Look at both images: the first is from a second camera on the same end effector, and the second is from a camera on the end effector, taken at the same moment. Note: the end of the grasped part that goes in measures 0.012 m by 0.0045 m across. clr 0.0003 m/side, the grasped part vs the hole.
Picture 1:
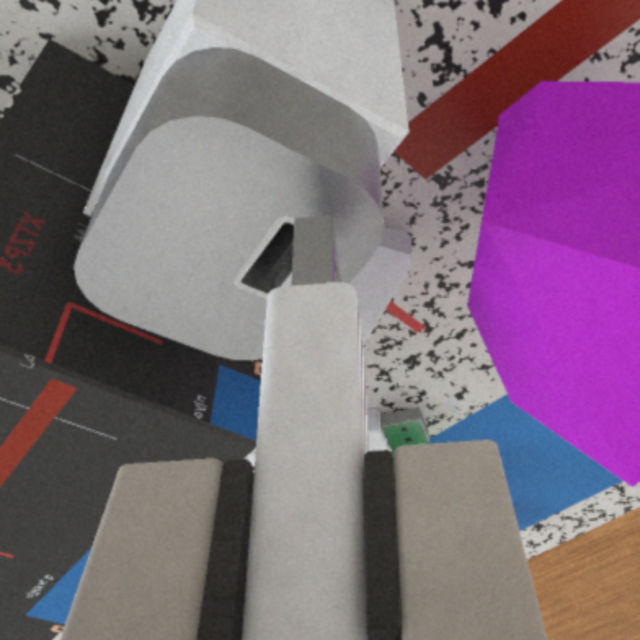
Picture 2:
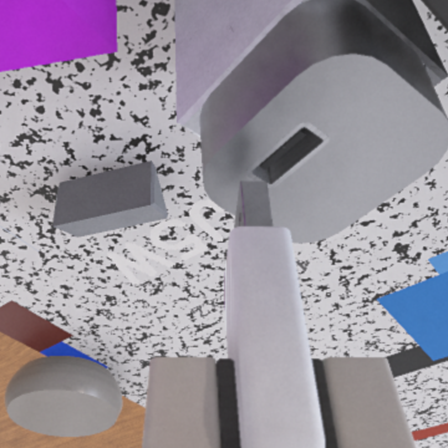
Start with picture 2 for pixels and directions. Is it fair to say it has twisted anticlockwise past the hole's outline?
Yes
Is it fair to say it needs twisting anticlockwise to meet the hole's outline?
No
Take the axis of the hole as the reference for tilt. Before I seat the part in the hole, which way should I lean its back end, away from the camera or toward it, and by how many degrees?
Away from the camera, by 3 degrees.
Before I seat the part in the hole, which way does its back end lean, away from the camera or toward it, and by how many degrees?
Toward the camera, by 3 degrees.
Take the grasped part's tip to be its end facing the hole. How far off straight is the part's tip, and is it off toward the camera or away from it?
3°, away from the camera
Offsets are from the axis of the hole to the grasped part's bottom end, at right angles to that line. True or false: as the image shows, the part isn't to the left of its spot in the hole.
False
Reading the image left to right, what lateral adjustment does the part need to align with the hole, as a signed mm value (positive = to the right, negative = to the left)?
+7.4 mm
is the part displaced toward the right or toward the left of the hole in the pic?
toward the left
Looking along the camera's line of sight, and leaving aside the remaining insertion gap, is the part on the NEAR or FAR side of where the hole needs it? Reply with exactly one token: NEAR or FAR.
FAR
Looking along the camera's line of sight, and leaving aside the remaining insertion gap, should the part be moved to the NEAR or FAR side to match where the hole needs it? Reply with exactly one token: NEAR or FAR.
NEAR
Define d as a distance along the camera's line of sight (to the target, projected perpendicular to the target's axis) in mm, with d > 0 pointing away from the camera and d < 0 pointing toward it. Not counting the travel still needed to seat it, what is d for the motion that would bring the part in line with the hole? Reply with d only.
-4.4
